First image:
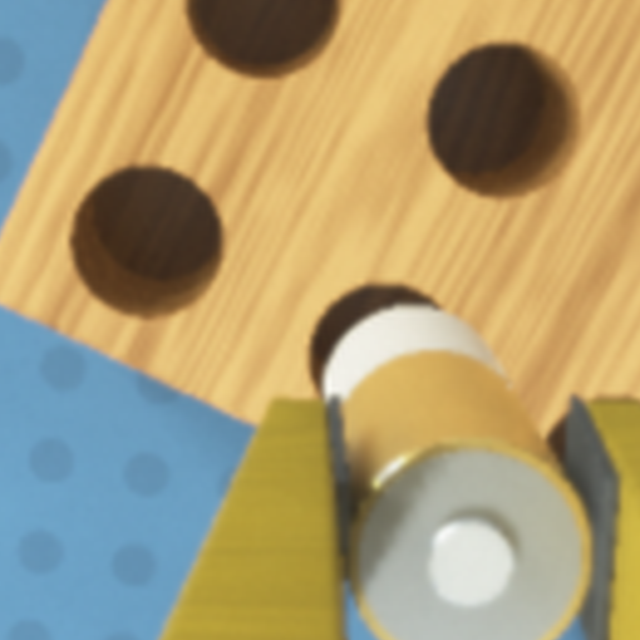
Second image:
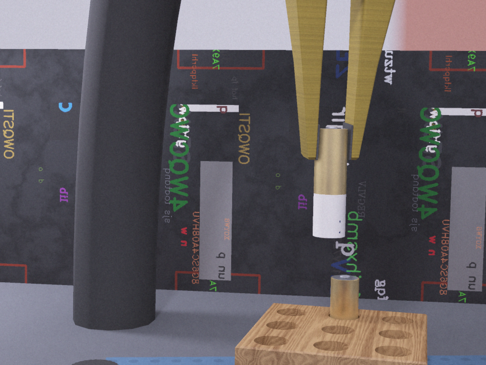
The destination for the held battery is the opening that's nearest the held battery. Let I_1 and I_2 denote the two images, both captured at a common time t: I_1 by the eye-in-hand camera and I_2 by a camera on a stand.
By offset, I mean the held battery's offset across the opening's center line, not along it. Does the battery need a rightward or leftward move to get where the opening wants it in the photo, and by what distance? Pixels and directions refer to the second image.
Rightward, 3.3 mm

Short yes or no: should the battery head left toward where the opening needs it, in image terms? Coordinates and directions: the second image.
No

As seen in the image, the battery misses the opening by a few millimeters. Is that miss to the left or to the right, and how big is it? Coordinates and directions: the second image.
To the left, 3.3 mm

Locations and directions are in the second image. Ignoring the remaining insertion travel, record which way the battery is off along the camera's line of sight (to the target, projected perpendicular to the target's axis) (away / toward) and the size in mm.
Away, 7.9 mm

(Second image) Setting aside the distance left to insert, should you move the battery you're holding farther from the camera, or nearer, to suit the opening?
Nearer

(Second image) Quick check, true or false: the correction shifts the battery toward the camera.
True
